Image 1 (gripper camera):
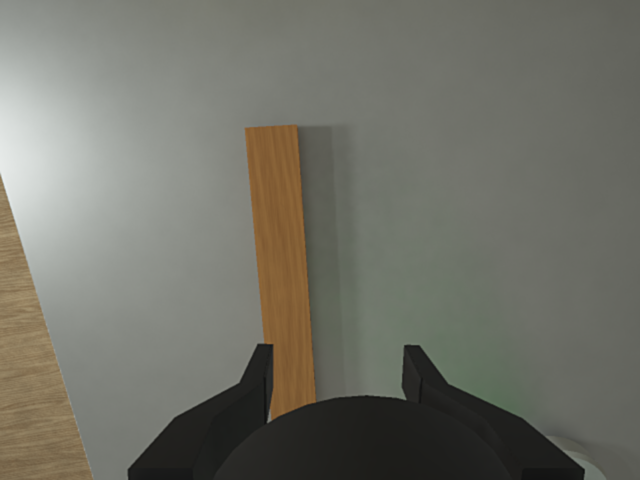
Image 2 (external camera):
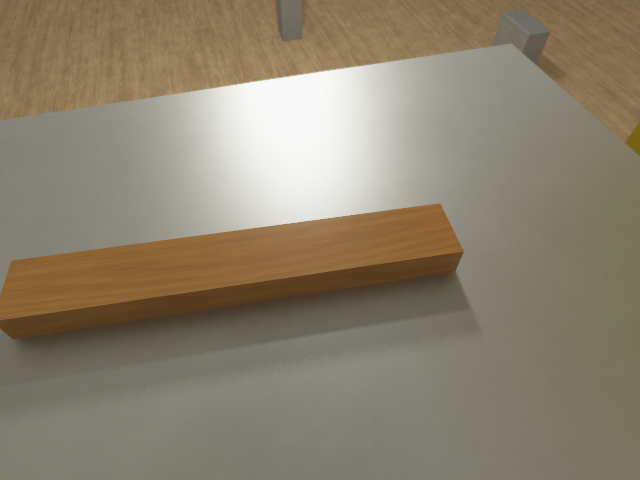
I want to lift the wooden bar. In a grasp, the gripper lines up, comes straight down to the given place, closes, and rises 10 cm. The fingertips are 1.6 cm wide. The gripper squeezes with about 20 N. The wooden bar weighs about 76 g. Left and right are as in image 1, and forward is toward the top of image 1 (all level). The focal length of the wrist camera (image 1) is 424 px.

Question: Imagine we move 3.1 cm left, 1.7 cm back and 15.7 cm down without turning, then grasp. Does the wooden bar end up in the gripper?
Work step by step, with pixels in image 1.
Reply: Open fingertips: (250, 282) and (312, 283)
Their height above the table: 0.6 cm
Way in: clear.
The fingers overlap it by 1.1 cm from their tips.
Width at the pads: 3.4 cm
Once gripped, the pads press on it head-on.
Weight: about 76 g
Center of mass: (284, 285), 0.2 cm horizontally from the middle of where it's gripped
The pads can hold that.
Answer: Yes.

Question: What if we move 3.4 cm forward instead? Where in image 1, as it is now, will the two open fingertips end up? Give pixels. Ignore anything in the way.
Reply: (271, 271) and (406, 272)

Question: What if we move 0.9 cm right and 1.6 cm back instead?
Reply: (298, 406) and (425, 407)

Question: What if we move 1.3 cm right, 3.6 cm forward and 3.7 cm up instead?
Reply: (310, 301) and (491, 303)

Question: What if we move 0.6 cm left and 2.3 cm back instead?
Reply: (257, 424) and (382, 425)
